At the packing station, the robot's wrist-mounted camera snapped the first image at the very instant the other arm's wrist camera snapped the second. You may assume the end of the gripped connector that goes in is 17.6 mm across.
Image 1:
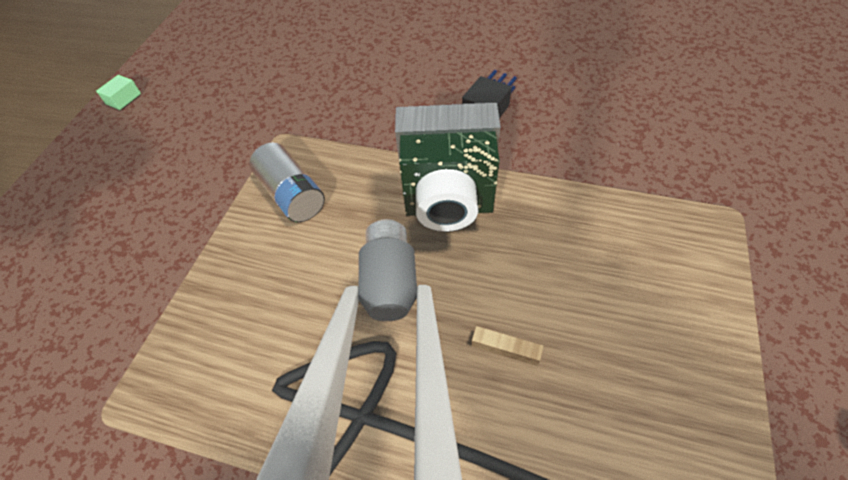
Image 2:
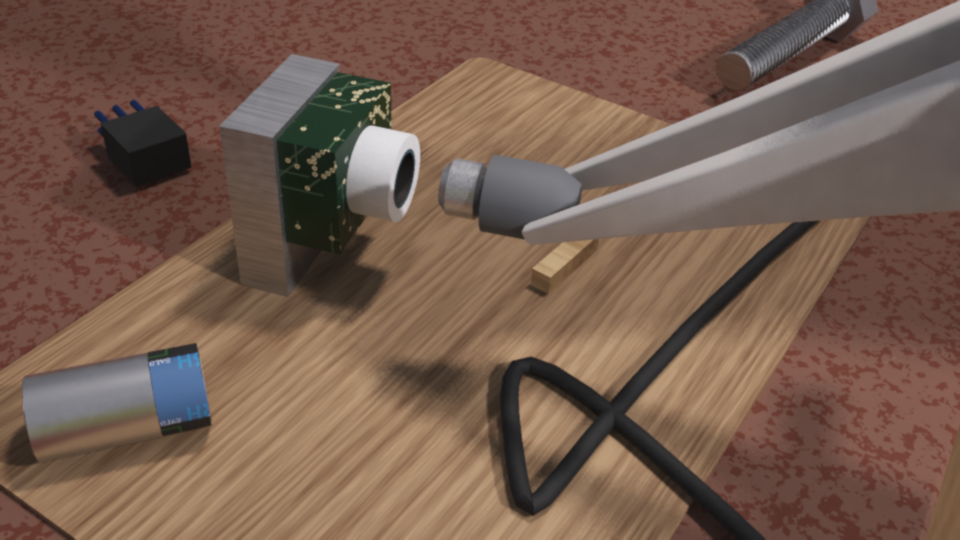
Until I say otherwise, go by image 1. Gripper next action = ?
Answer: Swing the gripped connector's tail end 3 degrees to the left, pivoting on its leading end. Move the gripped connector 29 mm to the right and 20 mm away from the viewer. Then guide it straight in.
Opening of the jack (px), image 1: [447, 212]
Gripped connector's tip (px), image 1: [385, 227]
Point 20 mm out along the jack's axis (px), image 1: [448, 246]
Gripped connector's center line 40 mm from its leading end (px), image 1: [388, 309]
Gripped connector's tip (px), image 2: [443, 185]
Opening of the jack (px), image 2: [404, 178]
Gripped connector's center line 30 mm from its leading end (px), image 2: [539, 202]
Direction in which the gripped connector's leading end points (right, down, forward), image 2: [-0.97, -0.19, 0.16]
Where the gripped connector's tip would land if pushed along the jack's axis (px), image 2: [372, 169]
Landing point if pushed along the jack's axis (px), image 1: [387, 187]
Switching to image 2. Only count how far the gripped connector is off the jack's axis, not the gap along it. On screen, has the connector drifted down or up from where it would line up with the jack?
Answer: Up
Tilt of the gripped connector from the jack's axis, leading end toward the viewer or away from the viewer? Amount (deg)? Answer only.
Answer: Toward, 3 degrees
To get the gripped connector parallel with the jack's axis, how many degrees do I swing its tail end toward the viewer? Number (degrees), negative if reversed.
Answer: +3
